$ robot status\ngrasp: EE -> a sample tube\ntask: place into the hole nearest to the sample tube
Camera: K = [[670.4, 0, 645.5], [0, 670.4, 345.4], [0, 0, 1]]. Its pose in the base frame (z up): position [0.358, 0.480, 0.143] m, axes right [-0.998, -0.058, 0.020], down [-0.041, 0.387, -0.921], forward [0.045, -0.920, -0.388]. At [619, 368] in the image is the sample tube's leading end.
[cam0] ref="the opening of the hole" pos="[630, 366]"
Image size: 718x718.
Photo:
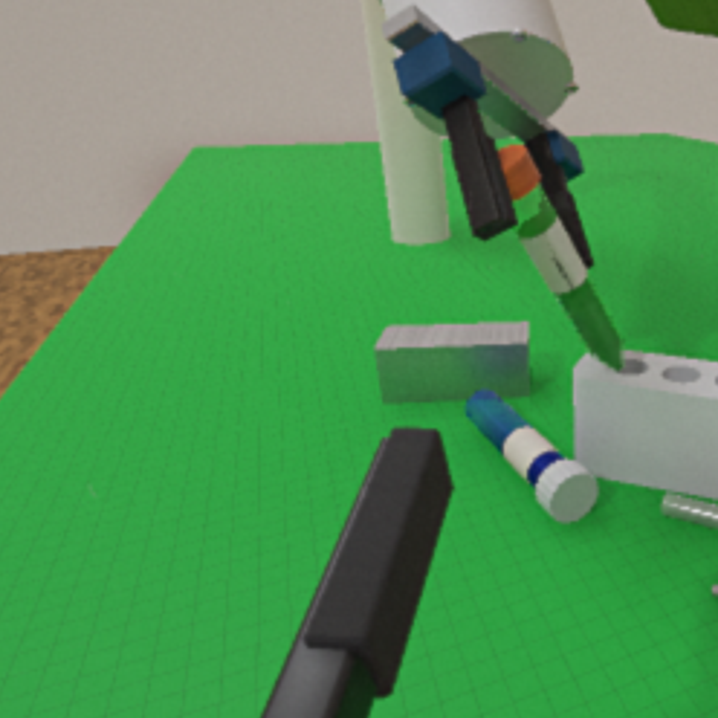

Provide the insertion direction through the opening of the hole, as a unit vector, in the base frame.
[0.00, 0.00, -1.00]

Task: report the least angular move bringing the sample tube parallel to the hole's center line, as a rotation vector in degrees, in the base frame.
[21, -21, 0]

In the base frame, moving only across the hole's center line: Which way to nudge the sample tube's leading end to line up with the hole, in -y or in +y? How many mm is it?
Hard to tell from this view: probably between 12.0 mm -y and 1.0 mm -y. I'd look again from closer, or from another side.

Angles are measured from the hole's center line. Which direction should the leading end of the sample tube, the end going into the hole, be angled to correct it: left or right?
left

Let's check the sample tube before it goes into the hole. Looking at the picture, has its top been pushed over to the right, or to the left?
Left

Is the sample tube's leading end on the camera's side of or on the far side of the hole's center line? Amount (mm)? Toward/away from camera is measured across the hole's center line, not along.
Unclear from this view: probably between 7.0 mm to the camera's side and 5.0 mm to the far side. I'd look again from closer, or from another side.

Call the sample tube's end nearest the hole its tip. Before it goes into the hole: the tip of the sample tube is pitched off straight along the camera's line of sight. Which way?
Away from the lens

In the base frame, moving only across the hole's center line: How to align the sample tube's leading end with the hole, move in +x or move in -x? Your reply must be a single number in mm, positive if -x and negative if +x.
3.9

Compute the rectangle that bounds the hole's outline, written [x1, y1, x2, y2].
[610, 359, 649, 375]

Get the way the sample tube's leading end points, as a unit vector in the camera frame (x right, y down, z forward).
[0.35, 0.68, 0.64]

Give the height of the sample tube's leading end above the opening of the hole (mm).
1.0 mm

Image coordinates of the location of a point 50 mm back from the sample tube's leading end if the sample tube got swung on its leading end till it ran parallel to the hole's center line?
[619, 240]

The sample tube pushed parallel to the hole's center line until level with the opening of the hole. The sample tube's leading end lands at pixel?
[619, 370]
